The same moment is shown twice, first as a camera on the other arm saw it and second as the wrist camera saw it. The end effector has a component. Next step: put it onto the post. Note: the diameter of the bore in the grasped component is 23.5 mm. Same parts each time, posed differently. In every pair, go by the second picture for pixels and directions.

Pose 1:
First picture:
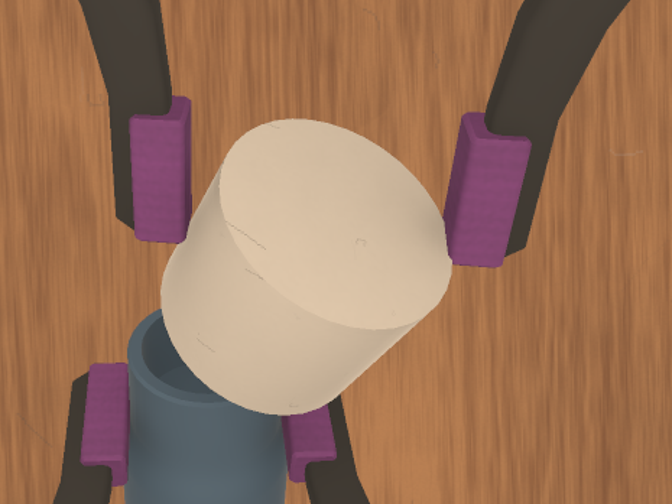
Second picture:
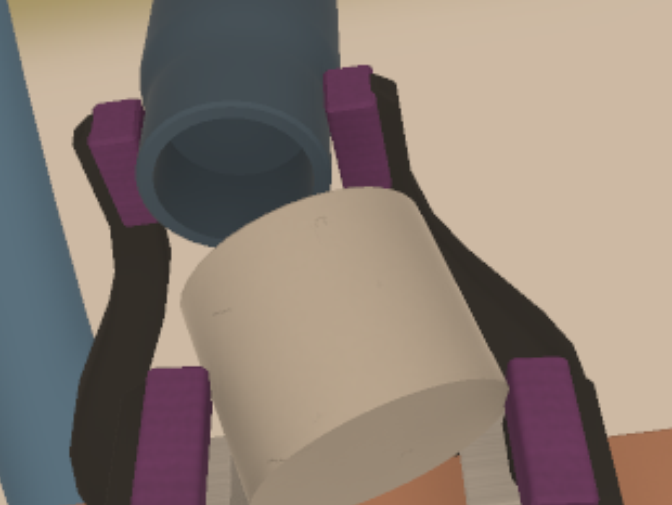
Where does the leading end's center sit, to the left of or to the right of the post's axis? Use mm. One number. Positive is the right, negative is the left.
7.9
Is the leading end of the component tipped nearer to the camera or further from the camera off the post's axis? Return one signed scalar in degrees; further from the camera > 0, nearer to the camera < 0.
-17
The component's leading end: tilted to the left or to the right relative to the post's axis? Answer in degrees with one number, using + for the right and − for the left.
-22
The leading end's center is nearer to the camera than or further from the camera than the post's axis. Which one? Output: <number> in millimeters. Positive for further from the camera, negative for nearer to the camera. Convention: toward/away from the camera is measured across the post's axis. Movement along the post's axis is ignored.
2.9
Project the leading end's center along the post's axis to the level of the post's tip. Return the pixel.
(302, 201)

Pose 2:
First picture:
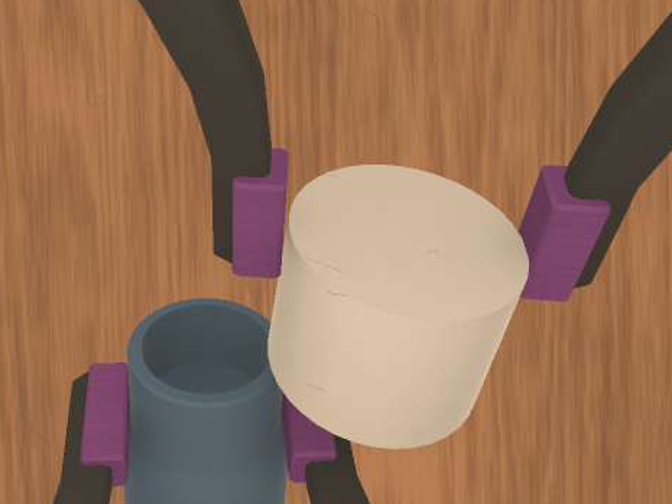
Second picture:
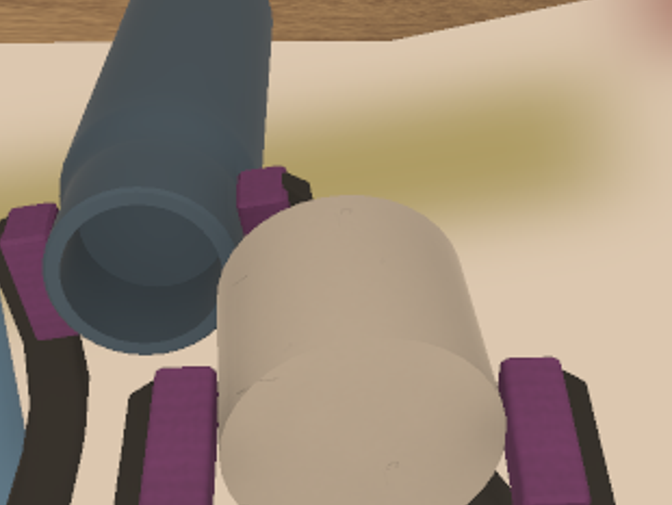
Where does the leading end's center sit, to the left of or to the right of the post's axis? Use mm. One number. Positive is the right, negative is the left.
22.7
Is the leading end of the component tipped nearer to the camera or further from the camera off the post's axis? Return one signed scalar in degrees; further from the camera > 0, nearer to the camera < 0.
-6
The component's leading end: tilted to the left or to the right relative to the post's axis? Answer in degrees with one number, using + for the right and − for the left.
-5
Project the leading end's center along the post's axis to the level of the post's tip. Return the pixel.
(340, 284)

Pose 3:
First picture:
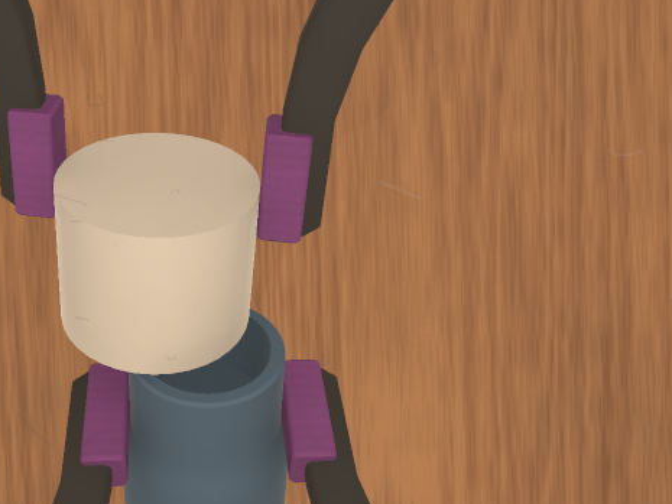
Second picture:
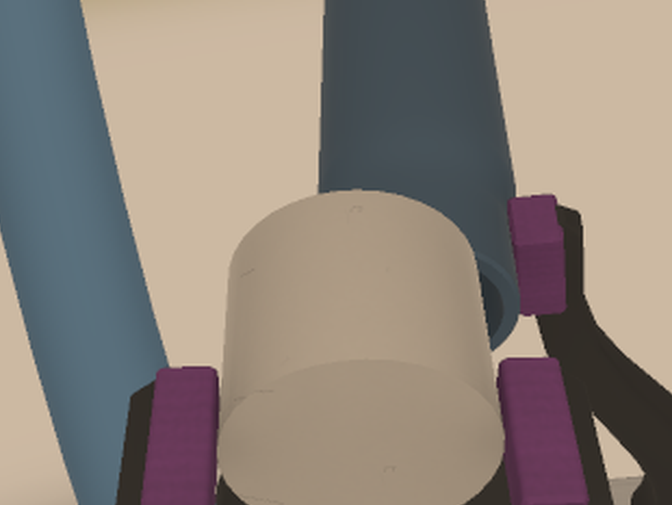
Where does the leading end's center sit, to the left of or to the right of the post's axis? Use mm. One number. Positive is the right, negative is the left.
-8.1
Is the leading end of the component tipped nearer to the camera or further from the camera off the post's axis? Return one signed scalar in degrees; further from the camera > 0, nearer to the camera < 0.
0
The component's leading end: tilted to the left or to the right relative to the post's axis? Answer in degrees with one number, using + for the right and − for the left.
-2
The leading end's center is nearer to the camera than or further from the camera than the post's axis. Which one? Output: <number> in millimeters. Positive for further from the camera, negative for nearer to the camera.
-6.8
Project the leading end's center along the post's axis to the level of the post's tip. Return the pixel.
(352, 275)

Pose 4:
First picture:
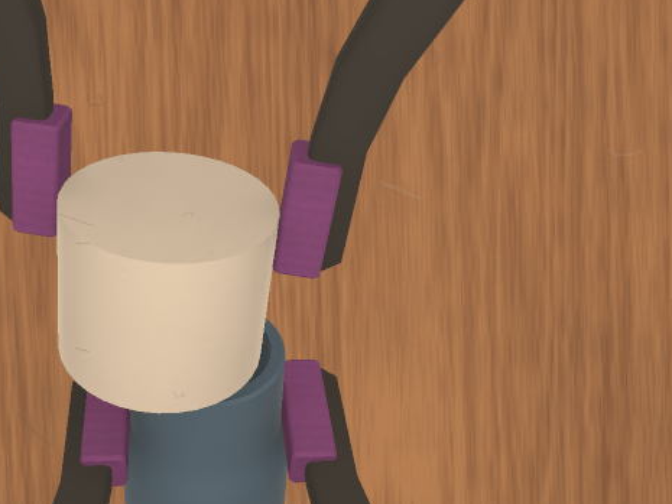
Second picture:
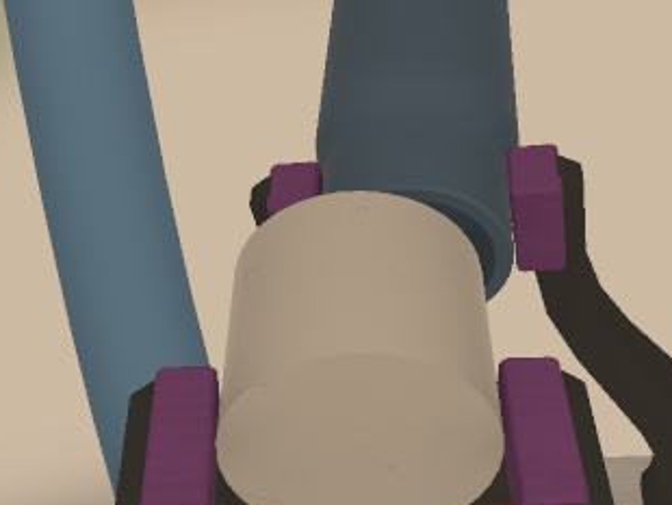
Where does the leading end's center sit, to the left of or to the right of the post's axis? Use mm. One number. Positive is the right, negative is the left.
-6.2
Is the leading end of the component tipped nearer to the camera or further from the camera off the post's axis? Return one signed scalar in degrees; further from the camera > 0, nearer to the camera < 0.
2
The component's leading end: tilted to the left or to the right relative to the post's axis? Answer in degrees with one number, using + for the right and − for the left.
-4
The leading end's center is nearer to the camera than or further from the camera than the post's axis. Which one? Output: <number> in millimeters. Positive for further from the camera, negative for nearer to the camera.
2.2
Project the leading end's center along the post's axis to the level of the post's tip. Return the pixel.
(359, 269)

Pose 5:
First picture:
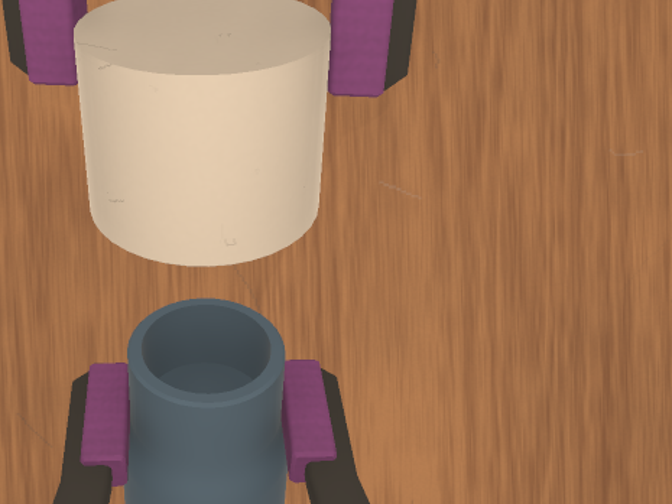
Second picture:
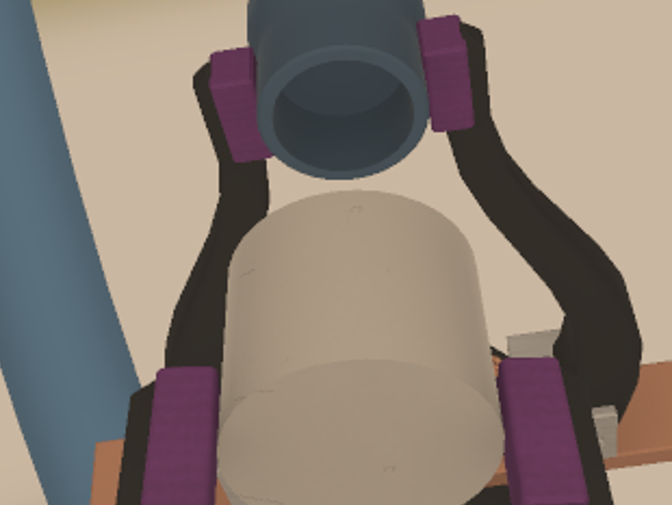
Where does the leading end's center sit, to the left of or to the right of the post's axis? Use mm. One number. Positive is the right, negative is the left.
-0.3
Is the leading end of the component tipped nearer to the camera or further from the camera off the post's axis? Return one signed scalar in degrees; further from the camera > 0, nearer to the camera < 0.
-1
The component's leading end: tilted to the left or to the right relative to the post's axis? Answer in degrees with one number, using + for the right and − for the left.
1
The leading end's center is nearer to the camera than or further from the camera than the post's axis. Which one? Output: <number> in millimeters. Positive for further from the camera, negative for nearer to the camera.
2.5
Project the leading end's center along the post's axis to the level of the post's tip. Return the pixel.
(342, 132)
